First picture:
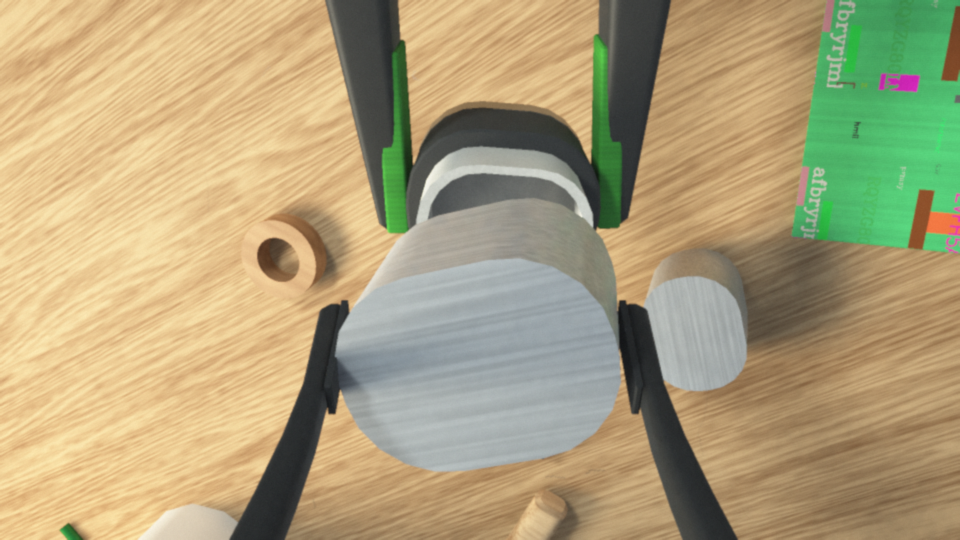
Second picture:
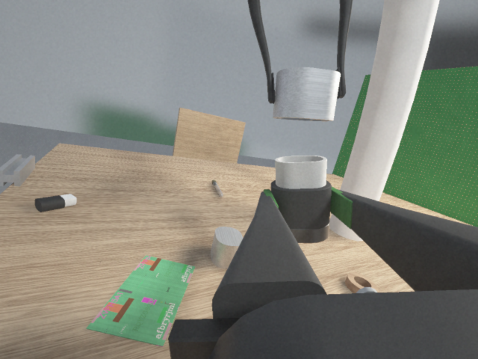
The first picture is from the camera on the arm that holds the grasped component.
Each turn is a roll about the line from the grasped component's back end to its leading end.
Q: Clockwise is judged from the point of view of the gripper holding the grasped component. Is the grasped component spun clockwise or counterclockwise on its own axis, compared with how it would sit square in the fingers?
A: counterclockwise

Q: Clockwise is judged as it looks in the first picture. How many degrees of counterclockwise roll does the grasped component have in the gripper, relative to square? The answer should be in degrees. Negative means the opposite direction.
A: +15
